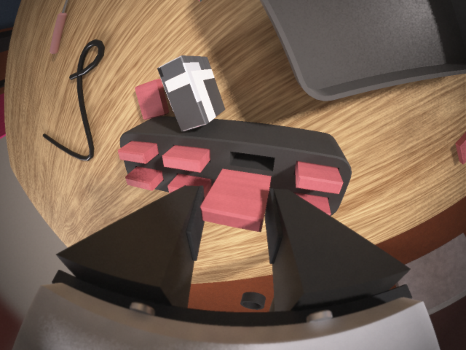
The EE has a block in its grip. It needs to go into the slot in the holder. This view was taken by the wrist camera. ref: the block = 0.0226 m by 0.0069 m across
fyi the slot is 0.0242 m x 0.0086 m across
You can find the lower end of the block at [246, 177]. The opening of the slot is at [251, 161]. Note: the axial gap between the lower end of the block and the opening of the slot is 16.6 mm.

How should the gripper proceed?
It's lined up and straight, so push it straight in.
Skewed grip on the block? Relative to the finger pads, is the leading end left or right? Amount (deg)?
right, 12°
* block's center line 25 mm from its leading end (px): [233, 213]
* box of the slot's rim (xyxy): [229, 151, 274, 171]
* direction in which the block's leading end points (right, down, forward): [0.25, -0.51, 0.82]
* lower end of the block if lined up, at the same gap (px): [245, 177]
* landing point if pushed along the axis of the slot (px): [252, 161]
